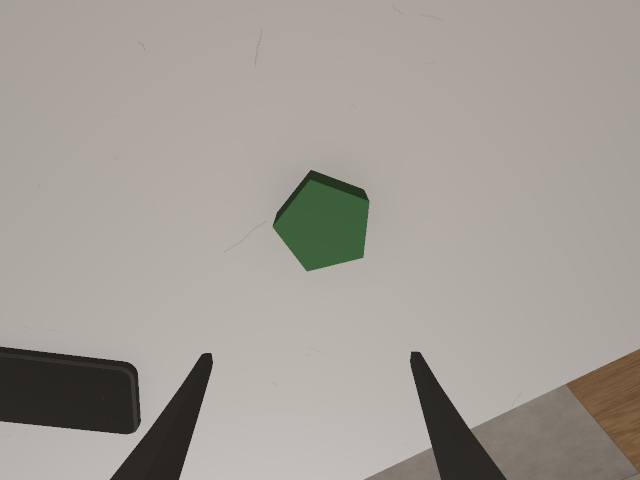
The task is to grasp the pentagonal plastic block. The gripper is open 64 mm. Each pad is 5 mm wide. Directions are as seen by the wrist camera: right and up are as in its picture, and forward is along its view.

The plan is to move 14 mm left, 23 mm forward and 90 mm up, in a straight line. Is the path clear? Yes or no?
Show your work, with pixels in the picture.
Path of the gripper's tip: (311, 356) to (276, 107)
Height above the table: 107 mm to 49 mm
Nothing is in the way.
Answer: Yes

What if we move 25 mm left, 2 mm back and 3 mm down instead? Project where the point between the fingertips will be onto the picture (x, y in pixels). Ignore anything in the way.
(234, 368)

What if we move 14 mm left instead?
(269, 356)

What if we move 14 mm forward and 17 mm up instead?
(312, 297)
